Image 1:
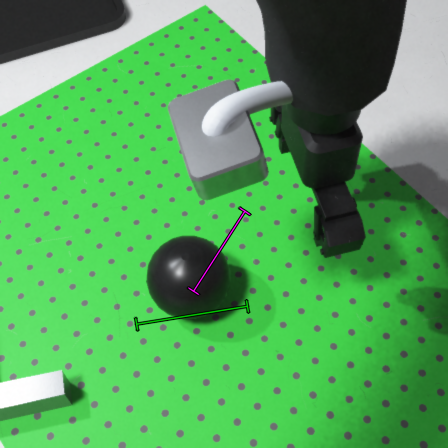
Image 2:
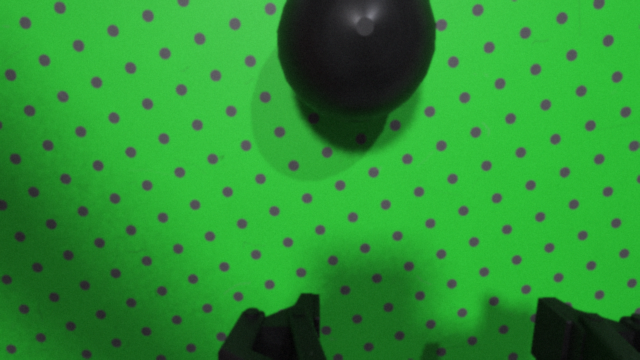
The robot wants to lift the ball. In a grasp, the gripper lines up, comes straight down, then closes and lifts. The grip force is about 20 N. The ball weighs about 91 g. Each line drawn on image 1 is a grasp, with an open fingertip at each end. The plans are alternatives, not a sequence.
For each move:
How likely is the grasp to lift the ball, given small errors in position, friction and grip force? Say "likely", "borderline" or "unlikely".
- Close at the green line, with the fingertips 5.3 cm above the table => unlikely
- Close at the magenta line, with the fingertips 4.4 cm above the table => unlikely
